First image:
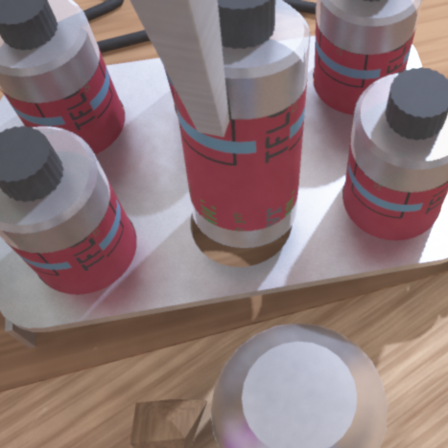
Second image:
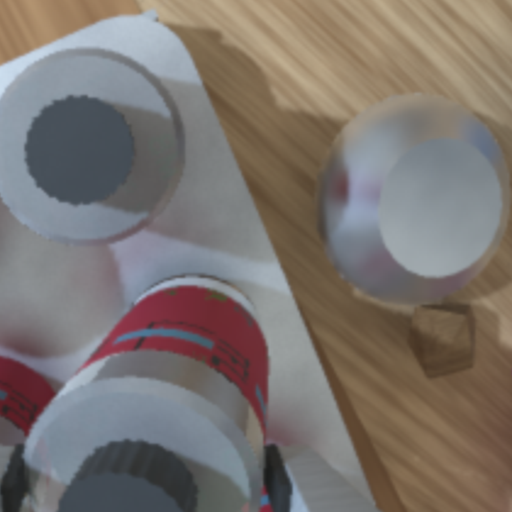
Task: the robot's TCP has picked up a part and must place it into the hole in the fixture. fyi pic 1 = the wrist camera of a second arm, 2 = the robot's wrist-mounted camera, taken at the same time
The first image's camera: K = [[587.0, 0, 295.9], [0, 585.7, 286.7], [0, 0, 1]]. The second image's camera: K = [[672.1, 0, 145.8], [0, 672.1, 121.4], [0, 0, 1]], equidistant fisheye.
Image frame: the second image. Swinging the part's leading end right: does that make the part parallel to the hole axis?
no

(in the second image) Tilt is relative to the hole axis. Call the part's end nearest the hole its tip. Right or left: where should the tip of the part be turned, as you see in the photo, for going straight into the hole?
left
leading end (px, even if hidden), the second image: [194, 347]
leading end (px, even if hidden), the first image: [245, 209]
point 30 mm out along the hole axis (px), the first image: [234, 182]
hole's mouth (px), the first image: [241, 220]
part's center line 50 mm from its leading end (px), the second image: [166, 418]
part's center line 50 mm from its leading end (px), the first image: [241, 113]
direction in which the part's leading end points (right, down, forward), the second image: [0.19, 0.01, 0.98]
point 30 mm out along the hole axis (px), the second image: [199, 380]
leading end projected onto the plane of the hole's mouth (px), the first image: [246, 221]
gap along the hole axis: 10 mm
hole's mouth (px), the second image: [191, 343]

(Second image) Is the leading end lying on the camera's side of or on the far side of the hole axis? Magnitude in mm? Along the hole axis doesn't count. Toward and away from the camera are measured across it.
camera's side, 2 mm

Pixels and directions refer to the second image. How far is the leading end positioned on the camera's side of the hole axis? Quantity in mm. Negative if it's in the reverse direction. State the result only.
+2
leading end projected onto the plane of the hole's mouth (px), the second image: [191, 336]

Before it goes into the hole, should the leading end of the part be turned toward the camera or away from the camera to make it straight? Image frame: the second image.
toward
